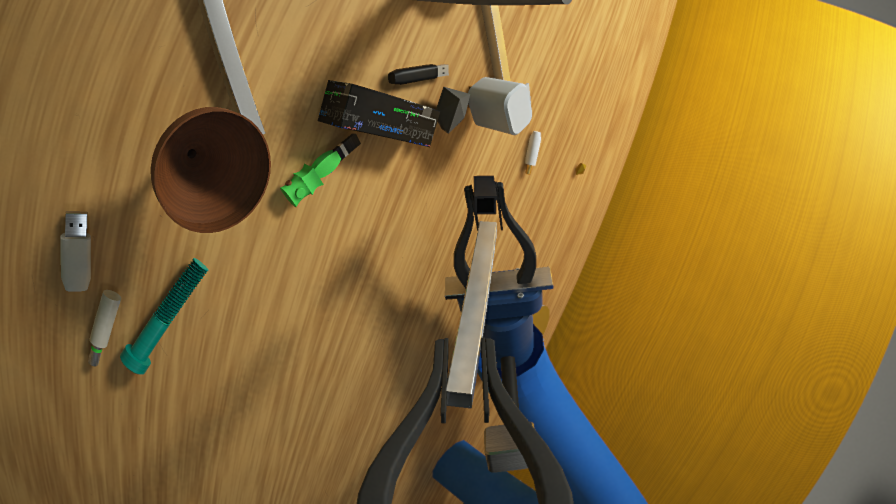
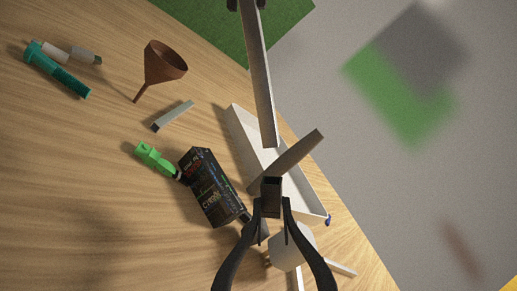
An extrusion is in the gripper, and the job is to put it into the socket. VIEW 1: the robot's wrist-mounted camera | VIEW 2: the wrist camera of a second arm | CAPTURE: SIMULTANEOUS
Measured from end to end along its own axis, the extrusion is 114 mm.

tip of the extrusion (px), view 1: (488, 229)
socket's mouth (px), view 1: (485, 205)
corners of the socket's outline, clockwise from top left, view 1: (477, 198), (494, 198), (493, 212), (477, 212)
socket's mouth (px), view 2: (271, 180)
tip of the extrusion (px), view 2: (271, 145)
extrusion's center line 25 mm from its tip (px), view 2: (265, 106)
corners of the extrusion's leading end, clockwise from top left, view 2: (265, 144), (280, 142), (278, 147), (262, 148)
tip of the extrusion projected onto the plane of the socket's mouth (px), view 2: (271, 180)
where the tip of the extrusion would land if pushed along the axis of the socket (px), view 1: (485, 205)
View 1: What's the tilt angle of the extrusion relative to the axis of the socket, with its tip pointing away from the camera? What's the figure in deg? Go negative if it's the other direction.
3.0
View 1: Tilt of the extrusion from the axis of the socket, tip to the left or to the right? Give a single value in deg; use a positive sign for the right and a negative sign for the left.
7.9
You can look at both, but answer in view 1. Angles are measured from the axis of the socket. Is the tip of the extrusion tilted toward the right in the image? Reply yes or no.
yes
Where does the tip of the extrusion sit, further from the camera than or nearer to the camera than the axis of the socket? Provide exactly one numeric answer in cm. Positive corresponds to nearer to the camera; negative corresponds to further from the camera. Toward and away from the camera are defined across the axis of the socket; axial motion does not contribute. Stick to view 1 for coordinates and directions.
-0.01
